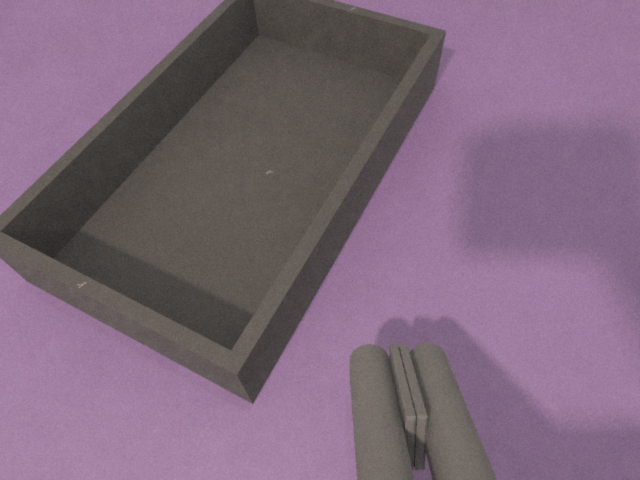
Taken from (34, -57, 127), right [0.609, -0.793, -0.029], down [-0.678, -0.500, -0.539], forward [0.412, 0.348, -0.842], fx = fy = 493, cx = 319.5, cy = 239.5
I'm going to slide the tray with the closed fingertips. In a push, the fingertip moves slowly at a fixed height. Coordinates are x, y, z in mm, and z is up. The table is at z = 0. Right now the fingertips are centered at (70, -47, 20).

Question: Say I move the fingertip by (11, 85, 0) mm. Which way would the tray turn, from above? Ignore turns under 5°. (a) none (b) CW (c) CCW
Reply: b

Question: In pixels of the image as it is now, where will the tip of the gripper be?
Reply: (170, 163)
